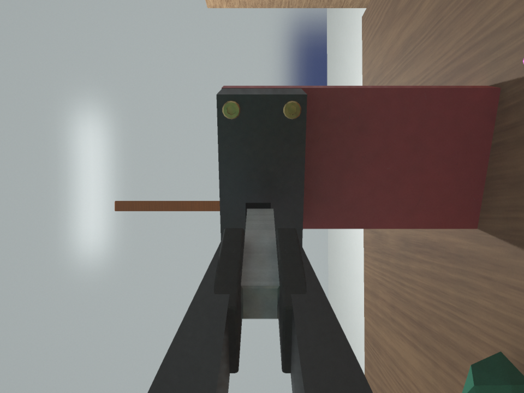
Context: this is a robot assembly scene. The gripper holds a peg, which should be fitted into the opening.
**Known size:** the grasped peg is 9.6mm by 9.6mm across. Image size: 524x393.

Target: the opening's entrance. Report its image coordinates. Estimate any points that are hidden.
(258, 214)
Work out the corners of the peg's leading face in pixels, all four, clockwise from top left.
(248, 209), (271, 209), (271, 231), (248, 231)
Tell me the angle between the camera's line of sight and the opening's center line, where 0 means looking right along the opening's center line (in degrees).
21°
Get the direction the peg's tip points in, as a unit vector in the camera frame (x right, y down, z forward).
[0.00, -0.32, 0.95]
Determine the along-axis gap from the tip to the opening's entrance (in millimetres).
14.8 mm
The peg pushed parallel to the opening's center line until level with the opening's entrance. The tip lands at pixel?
(260, 206)
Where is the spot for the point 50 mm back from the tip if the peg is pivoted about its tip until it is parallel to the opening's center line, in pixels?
(260, 291)
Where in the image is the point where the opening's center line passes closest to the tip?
(258, 228)
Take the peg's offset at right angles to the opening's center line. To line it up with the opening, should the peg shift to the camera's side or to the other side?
the other side
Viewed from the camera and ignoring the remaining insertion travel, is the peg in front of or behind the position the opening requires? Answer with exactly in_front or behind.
in_front
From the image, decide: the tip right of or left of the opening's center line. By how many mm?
Right, 0.8 mm
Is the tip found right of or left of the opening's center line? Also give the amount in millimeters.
Right, 0.8 mm
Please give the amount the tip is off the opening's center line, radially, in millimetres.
3.4 mm
